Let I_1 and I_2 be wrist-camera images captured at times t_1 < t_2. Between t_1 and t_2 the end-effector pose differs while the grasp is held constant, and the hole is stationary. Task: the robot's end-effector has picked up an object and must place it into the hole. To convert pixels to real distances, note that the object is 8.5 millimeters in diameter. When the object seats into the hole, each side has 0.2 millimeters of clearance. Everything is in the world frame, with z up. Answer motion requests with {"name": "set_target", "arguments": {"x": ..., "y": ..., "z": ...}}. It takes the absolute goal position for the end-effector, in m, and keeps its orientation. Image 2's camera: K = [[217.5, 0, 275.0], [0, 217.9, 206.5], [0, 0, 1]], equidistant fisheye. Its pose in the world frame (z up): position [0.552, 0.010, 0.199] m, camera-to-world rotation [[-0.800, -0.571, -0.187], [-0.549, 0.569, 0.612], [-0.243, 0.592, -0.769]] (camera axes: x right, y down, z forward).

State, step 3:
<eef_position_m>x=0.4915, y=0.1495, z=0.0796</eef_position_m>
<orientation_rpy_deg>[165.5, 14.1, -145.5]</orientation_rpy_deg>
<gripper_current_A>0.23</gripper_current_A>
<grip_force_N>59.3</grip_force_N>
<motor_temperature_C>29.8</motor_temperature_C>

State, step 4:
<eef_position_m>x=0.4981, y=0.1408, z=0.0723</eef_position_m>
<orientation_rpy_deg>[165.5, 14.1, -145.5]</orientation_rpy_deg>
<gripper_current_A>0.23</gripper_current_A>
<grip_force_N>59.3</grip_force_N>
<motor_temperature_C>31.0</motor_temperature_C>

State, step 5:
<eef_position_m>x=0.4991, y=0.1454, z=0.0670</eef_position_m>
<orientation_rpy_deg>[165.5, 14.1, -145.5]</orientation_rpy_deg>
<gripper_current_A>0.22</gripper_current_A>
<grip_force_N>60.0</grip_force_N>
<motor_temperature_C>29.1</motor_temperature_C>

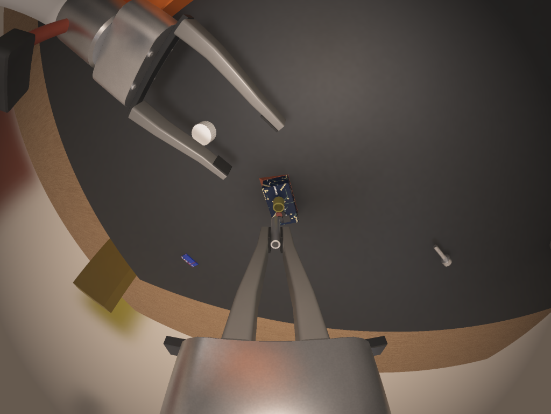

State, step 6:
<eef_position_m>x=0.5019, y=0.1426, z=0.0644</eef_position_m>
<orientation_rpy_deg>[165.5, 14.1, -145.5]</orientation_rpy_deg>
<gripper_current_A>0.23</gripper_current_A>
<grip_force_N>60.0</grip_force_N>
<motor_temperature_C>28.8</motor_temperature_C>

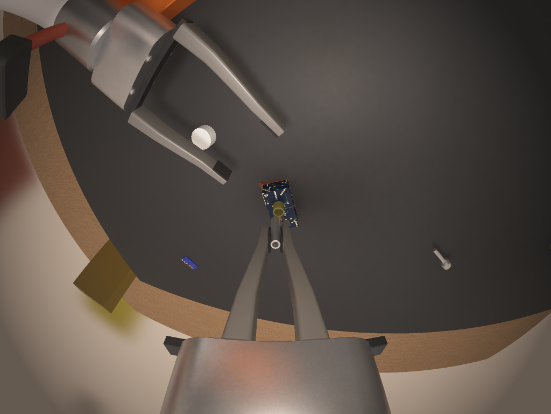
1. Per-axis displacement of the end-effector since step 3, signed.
x=0.0104, y=-0.0069, z=-0.0152

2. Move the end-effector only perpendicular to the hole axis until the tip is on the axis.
{"name": "set_target", "arguments": {"x": 0.5036, "y": 0.1350, "z": 0.0633}}

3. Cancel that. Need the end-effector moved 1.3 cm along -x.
{"name": "set_target", "arguments": {"x": 0.4889, "y": 0.1426, "z": 0.0644}}
